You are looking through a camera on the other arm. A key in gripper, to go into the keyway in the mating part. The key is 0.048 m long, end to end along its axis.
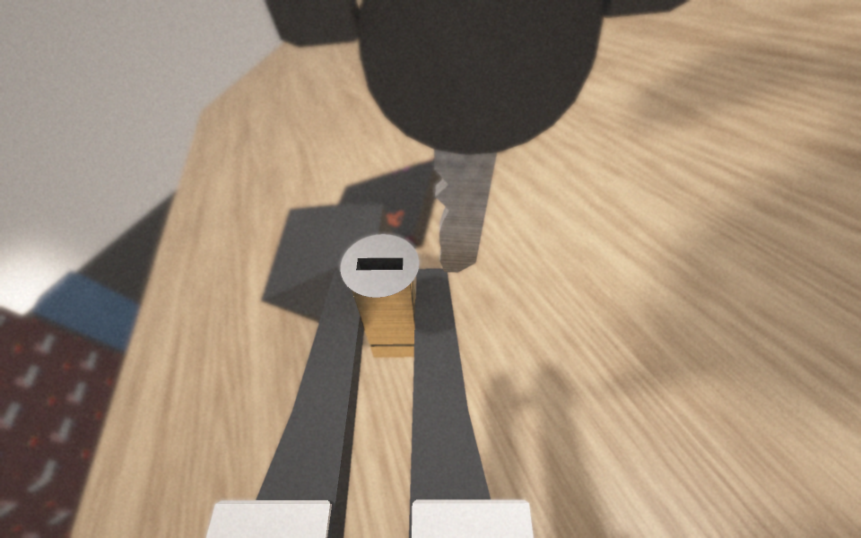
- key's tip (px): (451, 266)
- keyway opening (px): (379, 264)
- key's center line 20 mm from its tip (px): (461, 177)
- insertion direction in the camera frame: [0.02, 0.59, 0.81]
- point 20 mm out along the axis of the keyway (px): (362, 175)
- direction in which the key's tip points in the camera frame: [-0.03, 0.59, 0.80]
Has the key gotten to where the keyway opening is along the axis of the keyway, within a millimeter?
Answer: yes
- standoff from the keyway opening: 0 mm
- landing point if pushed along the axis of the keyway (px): (451, 267)
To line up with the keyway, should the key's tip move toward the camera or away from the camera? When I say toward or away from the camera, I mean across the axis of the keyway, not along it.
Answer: away
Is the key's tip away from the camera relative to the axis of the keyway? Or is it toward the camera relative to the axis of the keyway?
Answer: toward
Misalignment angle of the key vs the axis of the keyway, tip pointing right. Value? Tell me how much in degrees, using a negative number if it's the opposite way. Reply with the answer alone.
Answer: -3
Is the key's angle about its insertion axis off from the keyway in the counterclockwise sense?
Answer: No.
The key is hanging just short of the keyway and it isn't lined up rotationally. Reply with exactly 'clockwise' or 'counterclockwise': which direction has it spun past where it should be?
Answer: clockwise
